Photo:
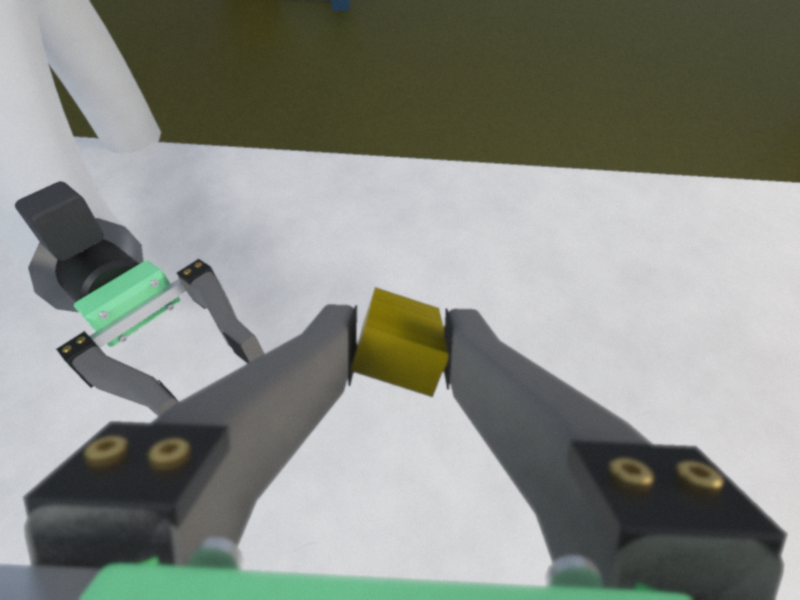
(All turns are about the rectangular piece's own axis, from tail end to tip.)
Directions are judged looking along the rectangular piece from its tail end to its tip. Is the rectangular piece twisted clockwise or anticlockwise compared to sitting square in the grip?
clockwise
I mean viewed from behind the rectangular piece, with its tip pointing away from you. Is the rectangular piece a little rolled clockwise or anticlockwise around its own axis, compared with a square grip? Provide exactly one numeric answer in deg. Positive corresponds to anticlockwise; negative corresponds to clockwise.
-17
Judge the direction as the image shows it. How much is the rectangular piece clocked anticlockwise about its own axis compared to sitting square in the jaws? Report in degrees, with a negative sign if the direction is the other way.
-17
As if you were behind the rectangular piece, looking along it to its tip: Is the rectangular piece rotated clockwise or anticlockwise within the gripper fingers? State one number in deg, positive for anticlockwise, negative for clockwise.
-17
